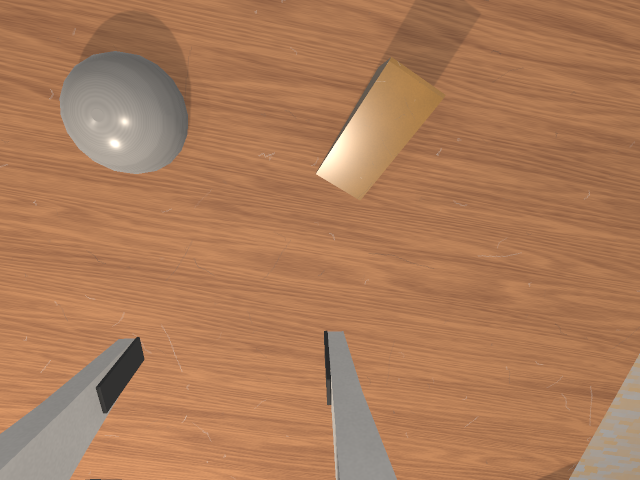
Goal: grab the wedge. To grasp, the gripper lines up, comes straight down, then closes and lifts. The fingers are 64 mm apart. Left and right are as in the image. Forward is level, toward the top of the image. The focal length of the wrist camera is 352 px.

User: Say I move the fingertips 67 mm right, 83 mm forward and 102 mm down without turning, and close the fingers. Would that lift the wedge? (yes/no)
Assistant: yes

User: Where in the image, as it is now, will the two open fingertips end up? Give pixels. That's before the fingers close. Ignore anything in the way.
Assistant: (324, 106) and (439, 102)

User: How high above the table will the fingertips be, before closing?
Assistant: 14 mm

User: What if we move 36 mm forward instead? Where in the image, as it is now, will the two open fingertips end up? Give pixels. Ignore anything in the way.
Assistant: (124, 253) and (324, 247)

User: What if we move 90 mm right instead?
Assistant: (398, 344) and (575, 338)
